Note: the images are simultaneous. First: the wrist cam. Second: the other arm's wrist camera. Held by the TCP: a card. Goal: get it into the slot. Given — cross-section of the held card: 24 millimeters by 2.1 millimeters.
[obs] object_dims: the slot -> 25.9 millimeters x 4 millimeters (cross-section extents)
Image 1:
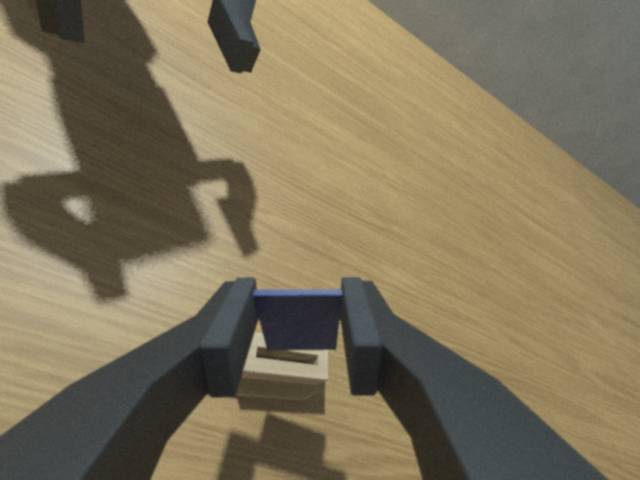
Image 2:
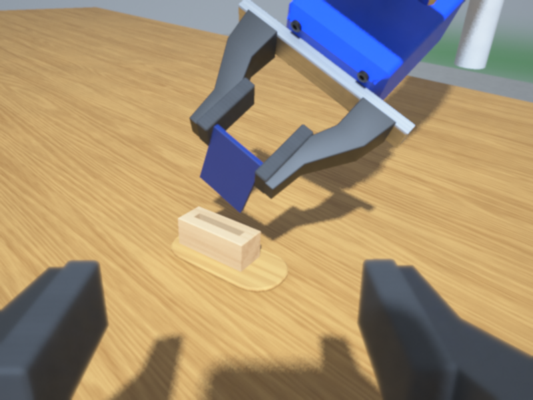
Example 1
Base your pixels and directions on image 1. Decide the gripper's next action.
Swing the card's back end 24° down in the image and 16° away from the camera, pivoting on its leading end. Shift the card 1.2 mm away from the camera. Then slide it straight in.
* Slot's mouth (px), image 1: [288, 356]
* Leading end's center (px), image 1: [301, 347]
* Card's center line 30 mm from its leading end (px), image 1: [298, 296]
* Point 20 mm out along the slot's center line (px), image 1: [310, 344]
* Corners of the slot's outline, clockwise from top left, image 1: [257, 346], [318, 355], [318, 365], [255, 357]
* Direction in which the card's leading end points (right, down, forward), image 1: [-0.01, 0.73, 0.68]
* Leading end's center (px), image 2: [221, 193]
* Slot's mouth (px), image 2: [218, 224]
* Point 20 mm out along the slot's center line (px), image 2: [218, 184]
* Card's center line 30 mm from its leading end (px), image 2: [237, 148]
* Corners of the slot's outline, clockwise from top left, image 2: [193, 216], [199, 213], [244, 232], [239, 236]
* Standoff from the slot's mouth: 15.5 mm
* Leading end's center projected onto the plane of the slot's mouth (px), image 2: [221, 224]
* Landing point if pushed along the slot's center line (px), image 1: [285, 356]
